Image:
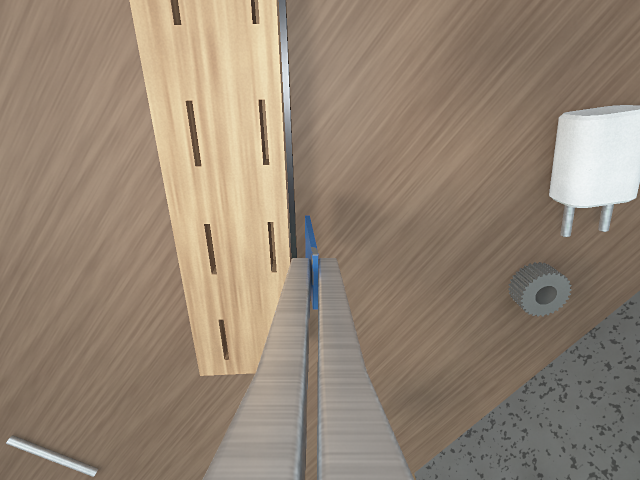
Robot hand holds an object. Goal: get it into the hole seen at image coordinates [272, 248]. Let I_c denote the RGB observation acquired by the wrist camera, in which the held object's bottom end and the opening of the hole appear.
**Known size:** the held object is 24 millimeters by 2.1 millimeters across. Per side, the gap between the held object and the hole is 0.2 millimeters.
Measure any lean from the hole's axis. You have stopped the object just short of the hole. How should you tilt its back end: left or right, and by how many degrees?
Left, 5°
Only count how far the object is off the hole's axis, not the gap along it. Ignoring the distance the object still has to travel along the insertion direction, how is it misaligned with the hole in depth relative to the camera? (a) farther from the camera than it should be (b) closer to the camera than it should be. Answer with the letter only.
b
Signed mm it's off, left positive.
-15.2 mm
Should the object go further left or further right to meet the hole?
left
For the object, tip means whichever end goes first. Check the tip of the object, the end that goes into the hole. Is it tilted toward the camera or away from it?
Toward the camera
